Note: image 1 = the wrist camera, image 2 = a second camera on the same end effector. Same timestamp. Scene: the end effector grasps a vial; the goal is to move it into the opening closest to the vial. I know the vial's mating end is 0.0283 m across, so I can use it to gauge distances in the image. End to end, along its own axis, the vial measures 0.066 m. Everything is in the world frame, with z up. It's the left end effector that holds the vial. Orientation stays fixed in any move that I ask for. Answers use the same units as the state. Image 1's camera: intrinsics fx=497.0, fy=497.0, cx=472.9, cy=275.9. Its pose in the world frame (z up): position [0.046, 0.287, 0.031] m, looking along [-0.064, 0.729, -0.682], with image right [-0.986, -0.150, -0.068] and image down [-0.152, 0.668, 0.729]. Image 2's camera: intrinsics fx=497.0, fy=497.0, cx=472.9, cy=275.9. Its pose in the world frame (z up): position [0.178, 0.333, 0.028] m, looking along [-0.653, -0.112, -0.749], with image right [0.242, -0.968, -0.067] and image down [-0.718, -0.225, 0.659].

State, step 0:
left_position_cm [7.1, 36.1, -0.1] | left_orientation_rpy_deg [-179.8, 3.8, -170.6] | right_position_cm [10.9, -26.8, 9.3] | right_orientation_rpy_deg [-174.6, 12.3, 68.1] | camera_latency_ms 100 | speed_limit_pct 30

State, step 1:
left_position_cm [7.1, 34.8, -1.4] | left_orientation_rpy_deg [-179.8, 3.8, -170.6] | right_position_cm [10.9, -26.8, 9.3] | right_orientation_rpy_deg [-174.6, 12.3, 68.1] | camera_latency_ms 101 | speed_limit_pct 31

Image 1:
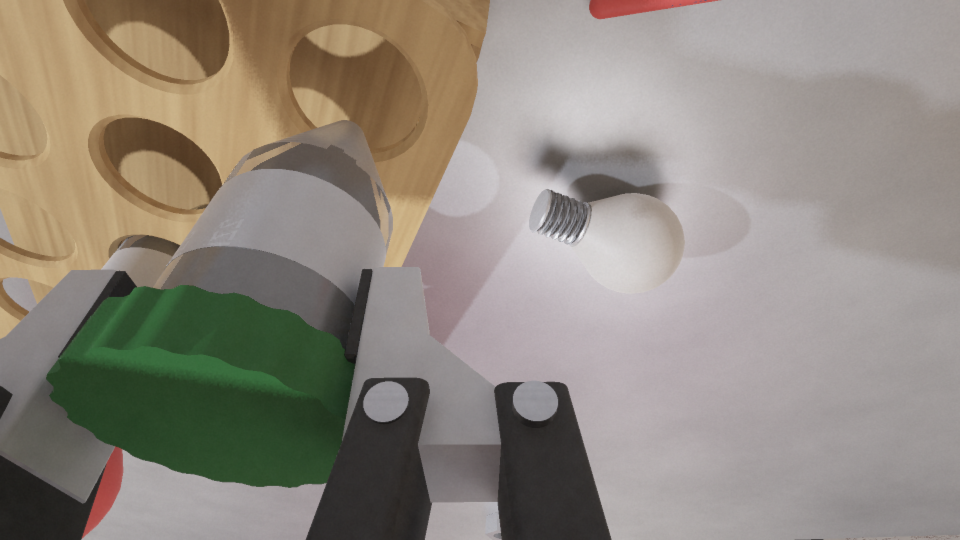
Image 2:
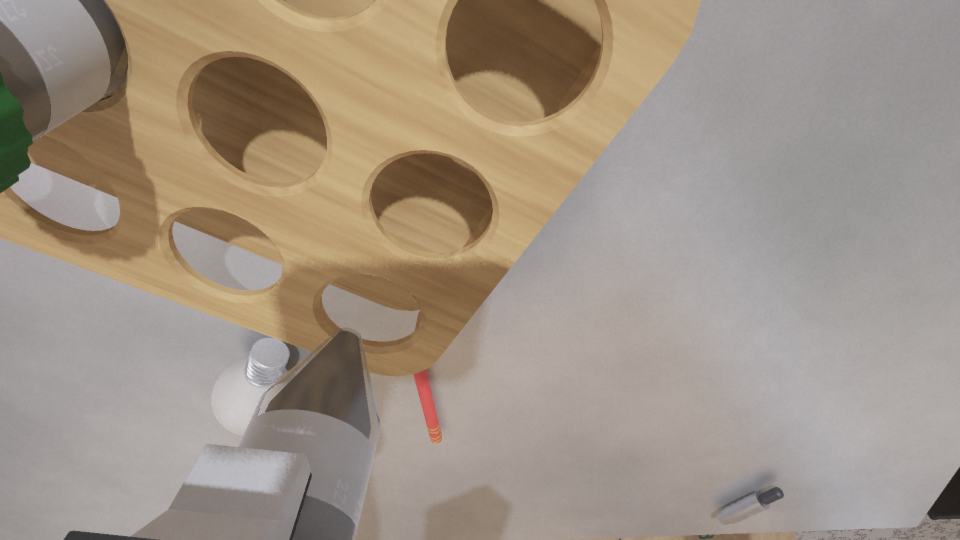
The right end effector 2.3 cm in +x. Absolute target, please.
[13.2, -26.8, 9.3]
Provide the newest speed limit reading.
31%
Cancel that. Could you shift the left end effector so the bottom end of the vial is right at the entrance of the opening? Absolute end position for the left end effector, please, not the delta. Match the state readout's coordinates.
[7.2, 34.4, -2.2]
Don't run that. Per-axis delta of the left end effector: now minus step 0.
[0.0, -1.3, -1.3]
